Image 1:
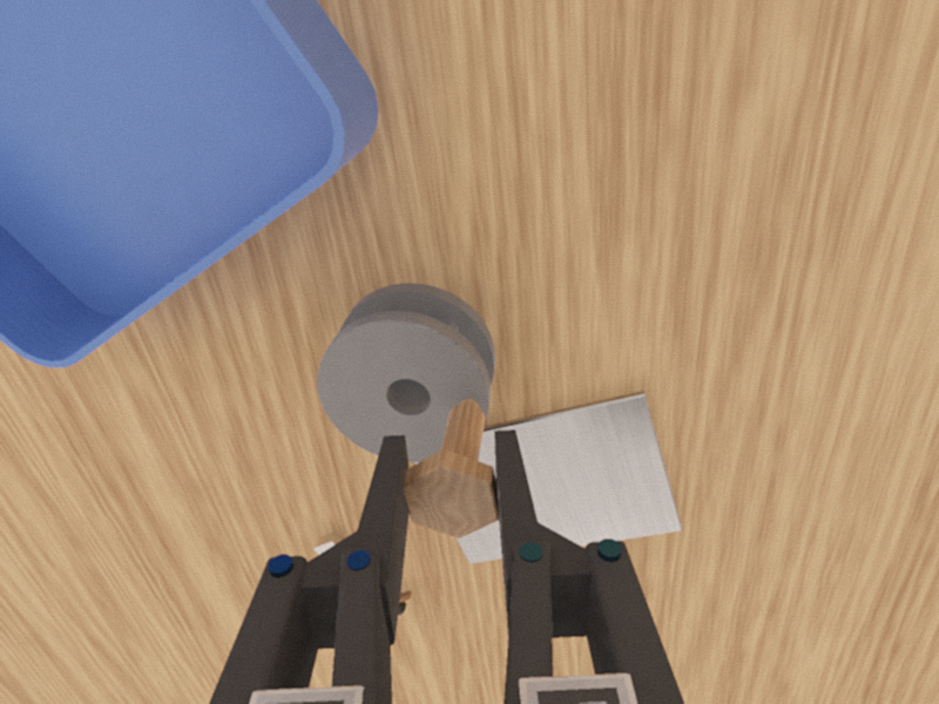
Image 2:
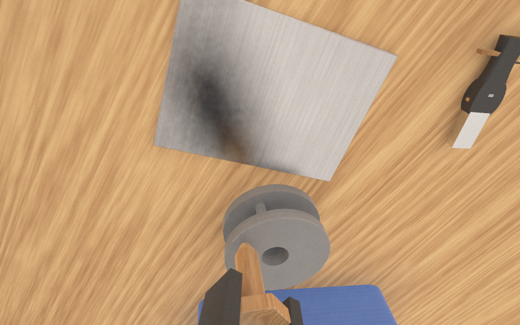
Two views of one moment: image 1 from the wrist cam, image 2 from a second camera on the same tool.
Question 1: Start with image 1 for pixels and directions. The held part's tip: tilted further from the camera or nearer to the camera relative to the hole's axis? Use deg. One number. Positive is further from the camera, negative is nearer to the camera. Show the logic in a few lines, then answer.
If it were straight, the held part would be seen about 38° from end-on
It's seen about 39° from end-on
Its back end leans 39 - 38 = 1° further from the camera, so its tip points nearer to the camera
Final answer: -1

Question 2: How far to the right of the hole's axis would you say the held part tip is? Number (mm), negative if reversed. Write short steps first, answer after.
Tip at [469, 404], hole at [408, 397]
Gap along the axis ≈ 1.8 mm
Pushed straight in, it lands at [470, 401]
Its miss has a component of 60.8 px to the right
Scale that way ≈ 3.25 px/mm
Offset = 60.8 / 3.25 = 18.7 mm
Final answer: 18.7

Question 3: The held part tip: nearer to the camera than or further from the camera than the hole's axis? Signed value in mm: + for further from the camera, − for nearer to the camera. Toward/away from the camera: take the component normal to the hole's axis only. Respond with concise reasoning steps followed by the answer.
Image 1: tip at [469, 404], hole at [408, 397]
Image 2: tip at [244, 245], hole at [275, 256]
Let g be the gap along the axis, d the offset away from image 1's camera, and s the offset to the right in image 1
s ≈ 18.7 mm
In image 1 it looks -3.9 mm out along the axis: 0.62 g + 0.78 d - 0.06 s = -3.9
In image 2 it looks -7.7 mm out along the axis: 0.78 g - 0.29 d - 0.56 s = -7.7
Solving: g = 1.7 mm, d = -4.9 mm
Final answer: -4.9
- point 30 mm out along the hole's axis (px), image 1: [385, 464]
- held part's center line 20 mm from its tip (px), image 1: [460, 449]
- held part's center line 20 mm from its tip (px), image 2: [250, 281]
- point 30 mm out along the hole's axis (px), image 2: [287, 312]
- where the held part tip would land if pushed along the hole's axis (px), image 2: [244, 243]

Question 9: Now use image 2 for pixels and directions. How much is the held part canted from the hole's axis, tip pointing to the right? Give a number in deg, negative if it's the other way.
-1
